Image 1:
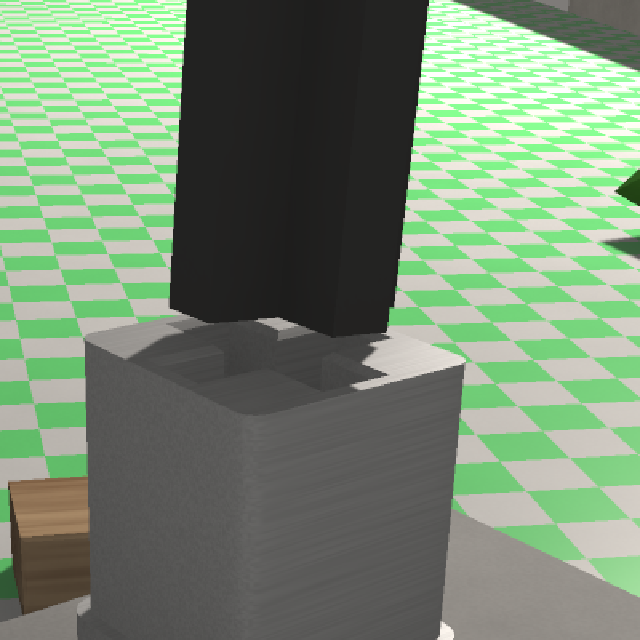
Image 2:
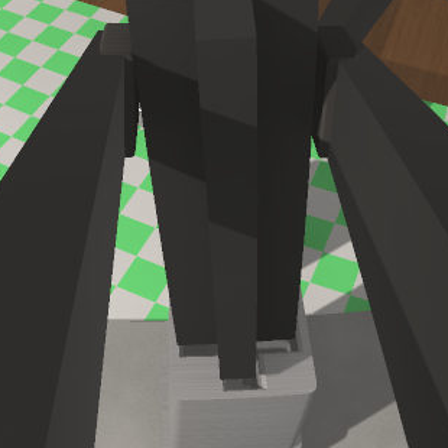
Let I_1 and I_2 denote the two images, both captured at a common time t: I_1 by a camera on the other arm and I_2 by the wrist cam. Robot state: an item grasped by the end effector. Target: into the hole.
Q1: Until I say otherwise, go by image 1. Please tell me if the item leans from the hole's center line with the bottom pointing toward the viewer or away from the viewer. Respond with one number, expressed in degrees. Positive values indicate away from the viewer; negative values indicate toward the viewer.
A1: -5

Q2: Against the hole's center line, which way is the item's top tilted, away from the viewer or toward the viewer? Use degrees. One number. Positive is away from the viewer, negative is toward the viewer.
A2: 5

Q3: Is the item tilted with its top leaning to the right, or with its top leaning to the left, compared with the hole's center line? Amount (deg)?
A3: 3 degrees right

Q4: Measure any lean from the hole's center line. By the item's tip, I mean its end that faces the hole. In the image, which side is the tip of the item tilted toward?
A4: Left

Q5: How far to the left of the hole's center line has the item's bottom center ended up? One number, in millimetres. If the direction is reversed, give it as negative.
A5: -1.3

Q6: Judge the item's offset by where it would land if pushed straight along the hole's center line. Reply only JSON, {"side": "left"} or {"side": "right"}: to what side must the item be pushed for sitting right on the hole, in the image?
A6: {"side": "left"}
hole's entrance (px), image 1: [273, 348]
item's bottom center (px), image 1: [284, 307]
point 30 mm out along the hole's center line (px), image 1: [281, 107]
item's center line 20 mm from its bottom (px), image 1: [298, 146]
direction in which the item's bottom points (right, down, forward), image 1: [-0.08, 0.92, 0.37]
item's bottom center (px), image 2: [235, 328]
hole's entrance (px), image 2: [240, 338]
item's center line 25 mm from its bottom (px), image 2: [233, 278]
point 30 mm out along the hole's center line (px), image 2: [250, 274]
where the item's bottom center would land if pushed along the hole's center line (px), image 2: [234, 338]
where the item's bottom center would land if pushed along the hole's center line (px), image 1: [283, 346]

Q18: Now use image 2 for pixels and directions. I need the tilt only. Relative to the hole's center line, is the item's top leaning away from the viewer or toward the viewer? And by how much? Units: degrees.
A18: 3 degrees toward

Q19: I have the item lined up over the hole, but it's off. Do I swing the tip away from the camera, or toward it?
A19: Toward the camera.
